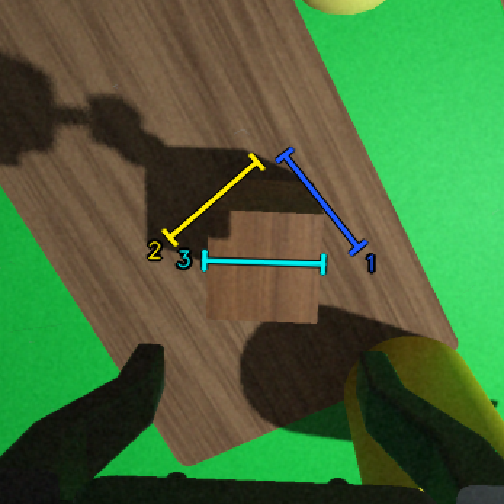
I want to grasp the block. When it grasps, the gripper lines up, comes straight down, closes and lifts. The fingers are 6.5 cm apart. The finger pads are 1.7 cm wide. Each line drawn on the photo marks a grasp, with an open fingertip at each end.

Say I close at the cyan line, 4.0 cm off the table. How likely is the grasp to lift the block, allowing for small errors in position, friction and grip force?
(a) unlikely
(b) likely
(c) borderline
b
